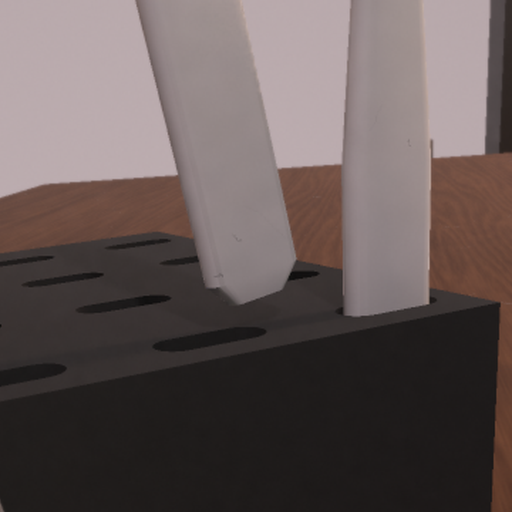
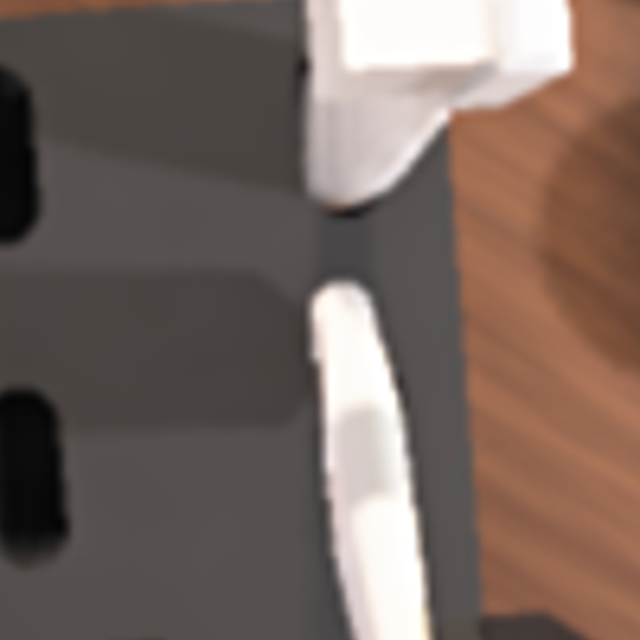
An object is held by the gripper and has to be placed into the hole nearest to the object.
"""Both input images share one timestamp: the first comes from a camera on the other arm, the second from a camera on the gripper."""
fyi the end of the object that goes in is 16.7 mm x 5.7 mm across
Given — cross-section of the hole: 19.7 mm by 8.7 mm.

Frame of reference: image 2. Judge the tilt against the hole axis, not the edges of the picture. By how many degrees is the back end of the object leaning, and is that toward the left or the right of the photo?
4°, toward the left.

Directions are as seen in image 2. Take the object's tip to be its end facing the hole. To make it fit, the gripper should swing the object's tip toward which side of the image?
Left

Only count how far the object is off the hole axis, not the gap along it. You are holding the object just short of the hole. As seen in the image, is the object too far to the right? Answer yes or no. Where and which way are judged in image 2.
No

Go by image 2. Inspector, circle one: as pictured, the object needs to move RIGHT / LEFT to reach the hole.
Right

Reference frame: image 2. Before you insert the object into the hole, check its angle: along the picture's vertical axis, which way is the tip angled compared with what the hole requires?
Up

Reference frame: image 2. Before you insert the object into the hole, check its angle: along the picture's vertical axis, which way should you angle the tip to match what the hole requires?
Down

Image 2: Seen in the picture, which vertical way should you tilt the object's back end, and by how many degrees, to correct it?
Up, 9°

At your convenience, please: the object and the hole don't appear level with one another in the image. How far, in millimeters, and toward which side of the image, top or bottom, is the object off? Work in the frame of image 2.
Toward the top, 9.9 mm
